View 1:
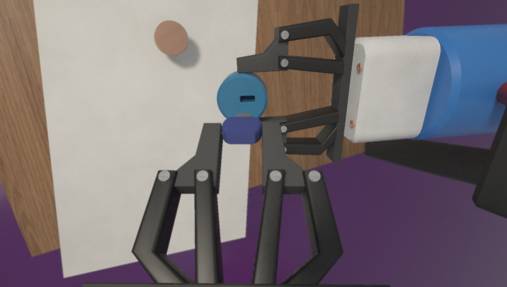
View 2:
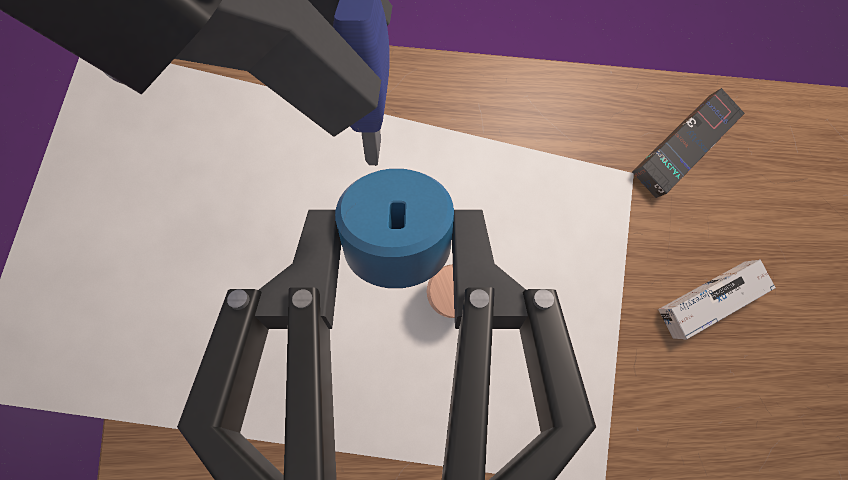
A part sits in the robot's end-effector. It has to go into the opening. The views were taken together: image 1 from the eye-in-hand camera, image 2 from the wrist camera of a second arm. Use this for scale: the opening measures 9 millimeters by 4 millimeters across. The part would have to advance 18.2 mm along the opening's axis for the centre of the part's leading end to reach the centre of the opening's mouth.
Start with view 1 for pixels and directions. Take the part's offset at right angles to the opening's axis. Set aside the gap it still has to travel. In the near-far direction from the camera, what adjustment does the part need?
Move it nearer the camera.
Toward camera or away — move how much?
4.3 mm toward the camera.
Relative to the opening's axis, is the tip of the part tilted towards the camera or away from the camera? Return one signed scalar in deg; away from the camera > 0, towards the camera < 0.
0
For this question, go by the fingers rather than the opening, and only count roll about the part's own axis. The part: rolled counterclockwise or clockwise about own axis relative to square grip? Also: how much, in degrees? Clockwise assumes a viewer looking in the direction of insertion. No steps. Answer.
0°
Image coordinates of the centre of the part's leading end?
x=244, y=115
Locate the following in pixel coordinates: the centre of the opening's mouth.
x=247, y=99
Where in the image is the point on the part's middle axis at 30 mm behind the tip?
x=241, y=135
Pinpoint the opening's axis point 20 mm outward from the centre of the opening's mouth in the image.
x=245, y=108
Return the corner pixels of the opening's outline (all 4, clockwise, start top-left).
x=239, y=96, x=254, y=95, x=255, y=102, x=240, y=102
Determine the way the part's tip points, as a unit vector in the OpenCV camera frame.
[0.02, -0.41, 0.91]
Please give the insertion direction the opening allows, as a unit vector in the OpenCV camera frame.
[0.02, -0.41, 0.91]
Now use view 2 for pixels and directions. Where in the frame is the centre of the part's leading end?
x=374, y=157
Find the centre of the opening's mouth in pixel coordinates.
x=396, y=214
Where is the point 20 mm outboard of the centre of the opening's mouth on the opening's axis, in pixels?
x=392, y=153
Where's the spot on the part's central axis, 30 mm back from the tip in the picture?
x=358, y=20
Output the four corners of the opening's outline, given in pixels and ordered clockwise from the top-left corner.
x=389, y=201, x=405, y=201, x=404, y=228, x=388, y=228
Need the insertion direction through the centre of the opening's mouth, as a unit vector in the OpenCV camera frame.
[0.00, 0.61, 0.79]
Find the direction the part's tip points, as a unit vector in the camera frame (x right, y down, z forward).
[0.00, 0.61, 0.79]
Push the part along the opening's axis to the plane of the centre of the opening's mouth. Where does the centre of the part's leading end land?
x=380, y=211
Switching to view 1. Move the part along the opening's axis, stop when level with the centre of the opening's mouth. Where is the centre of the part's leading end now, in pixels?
x=246, y=106
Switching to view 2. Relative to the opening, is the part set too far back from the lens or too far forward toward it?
Too far back from the lens, 1.5 mm.
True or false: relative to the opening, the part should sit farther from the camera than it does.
False
